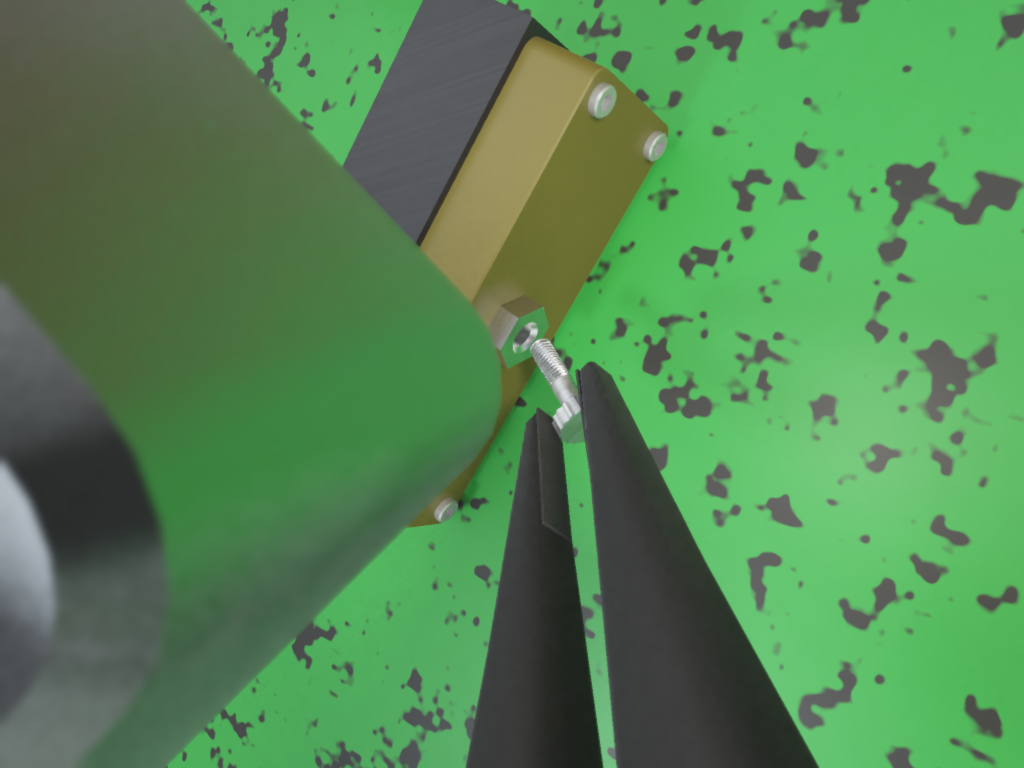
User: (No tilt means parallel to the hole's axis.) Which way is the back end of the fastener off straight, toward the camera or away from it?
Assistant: Toward the camera, by 12°.

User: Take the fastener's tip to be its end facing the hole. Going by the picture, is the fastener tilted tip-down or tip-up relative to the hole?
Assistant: tip-up

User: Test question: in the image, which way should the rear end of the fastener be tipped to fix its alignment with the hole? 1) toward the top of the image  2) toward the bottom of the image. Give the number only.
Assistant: 1

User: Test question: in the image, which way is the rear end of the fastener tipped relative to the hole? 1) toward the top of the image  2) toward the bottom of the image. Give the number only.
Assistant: 2
